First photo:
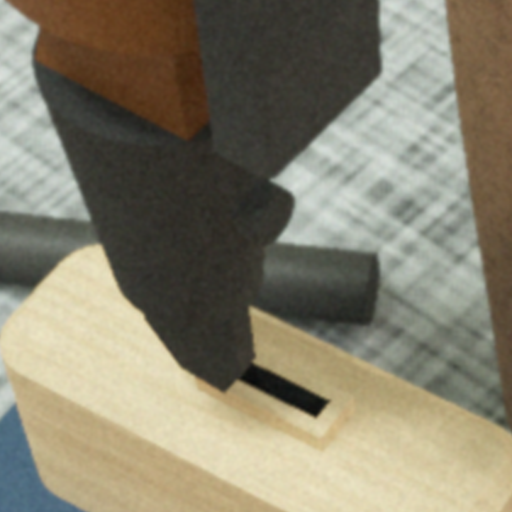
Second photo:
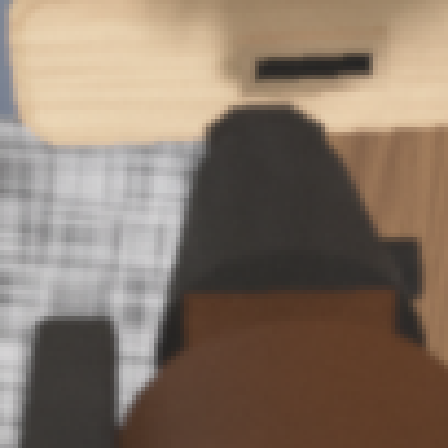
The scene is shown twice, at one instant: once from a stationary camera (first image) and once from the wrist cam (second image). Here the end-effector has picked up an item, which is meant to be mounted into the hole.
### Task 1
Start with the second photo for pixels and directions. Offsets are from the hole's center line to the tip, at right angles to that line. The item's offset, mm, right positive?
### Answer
-5.7 mm
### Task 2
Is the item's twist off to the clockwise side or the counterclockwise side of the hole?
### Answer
clockwise
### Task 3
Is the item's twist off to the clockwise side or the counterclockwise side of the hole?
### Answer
clockwise
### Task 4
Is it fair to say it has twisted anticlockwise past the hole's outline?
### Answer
No
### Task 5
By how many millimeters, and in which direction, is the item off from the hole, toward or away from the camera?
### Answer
3.4 mm away from the camera
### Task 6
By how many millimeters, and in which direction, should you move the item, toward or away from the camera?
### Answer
3.4 mm toward the camera
